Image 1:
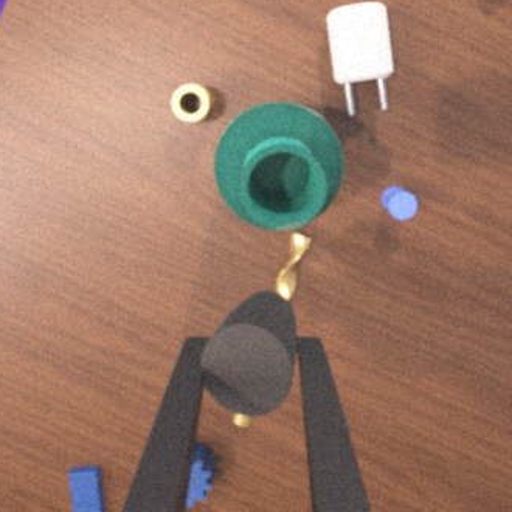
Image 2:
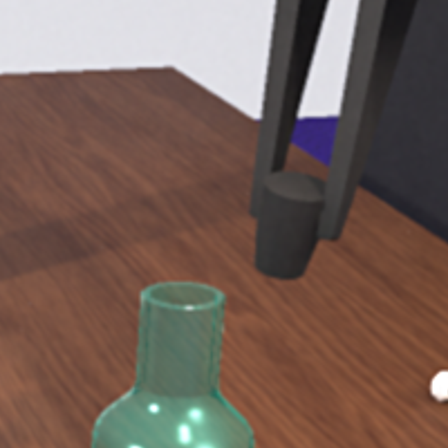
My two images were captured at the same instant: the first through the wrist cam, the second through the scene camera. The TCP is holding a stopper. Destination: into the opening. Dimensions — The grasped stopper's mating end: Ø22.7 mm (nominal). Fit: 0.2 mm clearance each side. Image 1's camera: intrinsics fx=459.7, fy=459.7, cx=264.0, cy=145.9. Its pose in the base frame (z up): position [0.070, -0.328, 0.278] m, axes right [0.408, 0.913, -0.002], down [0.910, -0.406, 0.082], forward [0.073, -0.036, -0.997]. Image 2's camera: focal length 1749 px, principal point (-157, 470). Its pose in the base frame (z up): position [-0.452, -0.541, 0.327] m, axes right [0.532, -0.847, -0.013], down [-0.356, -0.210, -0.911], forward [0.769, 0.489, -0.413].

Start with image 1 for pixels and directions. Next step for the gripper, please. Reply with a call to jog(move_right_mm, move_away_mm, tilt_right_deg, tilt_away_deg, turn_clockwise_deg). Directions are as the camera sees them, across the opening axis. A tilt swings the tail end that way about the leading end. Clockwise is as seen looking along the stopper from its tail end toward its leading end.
jog(7.7, -41.2, 10, 2, 0)
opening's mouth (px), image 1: (283, 187)
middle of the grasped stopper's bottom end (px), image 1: (268, 317)
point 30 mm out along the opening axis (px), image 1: (287, 207)
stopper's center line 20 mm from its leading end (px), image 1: (255, 347)
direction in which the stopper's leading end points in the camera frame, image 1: [0.18, -0.06, 0.98]
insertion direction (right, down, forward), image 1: [0.00, -0.08, 1.00]
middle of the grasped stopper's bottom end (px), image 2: (279, 268)
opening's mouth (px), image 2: (183, 294)
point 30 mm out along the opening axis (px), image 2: (189, 210)
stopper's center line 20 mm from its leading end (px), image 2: (291, 217)
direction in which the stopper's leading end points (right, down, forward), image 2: [-0.07, 0.83, 0.56]
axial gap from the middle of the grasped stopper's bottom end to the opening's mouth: 2.8 mm
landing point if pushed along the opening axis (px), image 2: (278, 276)
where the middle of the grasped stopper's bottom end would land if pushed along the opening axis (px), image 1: (268, 313)
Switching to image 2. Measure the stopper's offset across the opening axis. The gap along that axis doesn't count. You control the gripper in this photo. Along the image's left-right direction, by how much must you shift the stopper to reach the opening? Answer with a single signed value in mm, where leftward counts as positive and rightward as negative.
+32.1 mm
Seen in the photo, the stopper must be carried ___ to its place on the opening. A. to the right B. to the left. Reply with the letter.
B
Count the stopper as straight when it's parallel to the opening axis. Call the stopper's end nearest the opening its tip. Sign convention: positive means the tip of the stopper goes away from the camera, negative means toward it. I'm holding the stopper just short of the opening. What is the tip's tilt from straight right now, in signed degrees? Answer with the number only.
8
